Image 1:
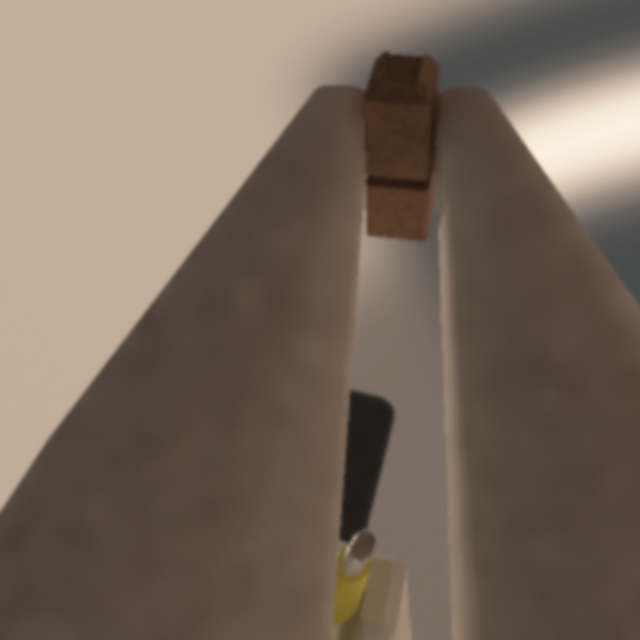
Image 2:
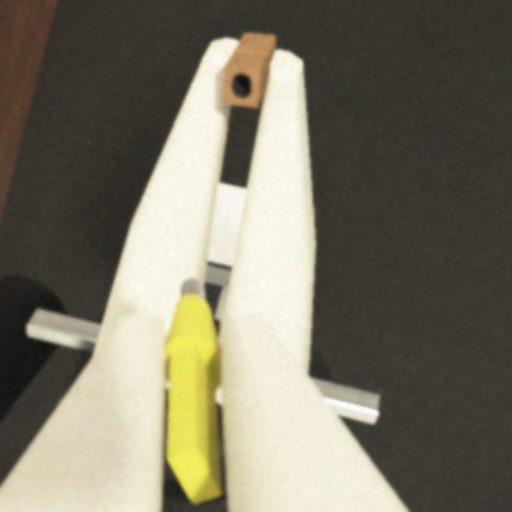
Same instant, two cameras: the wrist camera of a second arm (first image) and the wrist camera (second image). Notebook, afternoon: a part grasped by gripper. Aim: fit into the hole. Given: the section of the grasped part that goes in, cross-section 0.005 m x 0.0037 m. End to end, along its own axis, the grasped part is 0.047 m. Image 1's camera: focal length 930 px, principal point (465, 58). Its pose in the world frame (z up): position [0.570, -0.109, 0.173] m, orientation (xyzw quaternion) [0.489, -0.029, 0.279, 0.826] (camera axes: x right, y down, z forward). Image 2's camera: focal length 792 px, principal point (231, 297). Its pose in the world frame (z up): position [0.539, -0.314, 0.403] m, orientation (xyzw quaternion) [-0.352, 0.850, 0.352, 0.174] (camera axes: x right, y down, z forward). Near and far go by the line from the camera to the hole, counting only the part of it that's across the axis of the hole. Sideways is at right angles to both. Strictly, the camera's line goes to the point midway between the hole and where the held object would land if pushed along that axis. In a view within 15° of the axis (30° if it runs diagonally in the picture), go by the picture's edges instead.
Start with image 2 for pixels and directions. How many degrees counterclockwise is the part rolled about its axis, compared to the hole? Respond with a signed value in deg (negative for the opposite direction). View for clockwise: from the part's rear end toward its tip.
23
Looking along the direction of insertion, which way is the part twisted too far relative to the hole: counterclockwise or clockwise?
counterclockwise
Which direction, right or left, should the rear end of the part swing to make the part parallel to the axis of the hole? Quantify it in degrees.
Left, 11°
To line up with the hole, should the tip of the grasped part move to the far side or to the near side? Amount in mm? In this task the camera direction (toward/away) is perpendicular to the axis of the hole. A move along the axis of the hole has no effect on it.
Near side, 8 mm
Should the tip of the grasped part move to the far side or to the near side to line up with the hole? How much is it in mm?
Near side, 8 mm
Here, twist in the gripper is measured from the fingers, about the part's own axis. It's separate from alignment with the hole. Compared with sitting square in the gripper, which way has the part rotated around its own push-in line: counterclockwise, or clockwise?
It has rotated counterclockwise, by 22 degrees.
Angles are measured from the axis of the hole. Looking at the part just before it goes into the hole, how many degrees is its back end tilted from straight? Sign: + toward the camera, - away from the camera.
+12°
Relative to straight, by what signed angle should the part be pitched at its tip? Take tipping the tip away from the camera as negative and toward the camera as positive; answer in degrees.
+12°
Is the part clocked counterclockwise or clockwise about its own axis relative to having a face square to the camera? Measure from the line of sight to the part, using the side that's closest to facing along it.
Counterclockwise
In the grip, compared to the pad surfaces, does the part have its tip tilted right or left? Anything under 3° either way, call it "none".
none
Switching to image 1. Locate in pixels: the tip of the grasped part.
(363, 545)
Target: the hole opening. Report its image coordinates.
(401, 214)
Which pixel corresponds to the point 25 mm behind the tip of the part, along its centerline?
(335, 595)
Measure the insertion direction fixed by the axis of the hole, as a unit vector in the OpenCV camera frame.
[0.04, -0.83, -0.56]
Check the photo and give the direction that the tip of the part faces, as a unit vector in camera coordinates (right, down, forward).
[0.28, -0.71, -0.65]
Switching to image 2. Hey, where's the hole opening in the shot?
(241, 86)
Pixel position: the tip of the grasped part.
(192, 289)
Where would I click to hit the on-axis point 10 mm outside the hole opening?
(232, 103)
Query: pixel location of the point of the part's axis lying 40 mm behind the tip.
(194, 441)
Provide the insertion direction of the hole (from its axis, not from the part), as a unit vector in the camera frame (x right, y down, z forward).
[0.21, -0.58, 0.78]
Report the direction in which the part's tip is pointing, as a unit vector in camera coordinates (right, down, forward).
[-0.05, -0.50, 0.87]
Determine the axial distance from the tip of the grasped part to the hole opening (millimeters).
65 mm
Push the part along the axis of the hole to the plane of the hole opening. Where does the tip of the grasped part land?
(259, 131)
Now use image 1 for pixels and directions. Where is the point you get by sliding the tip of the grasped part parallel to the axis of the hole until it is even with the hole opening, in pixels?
(353, 269)
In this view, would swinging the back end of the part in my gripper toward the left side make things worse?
Yes
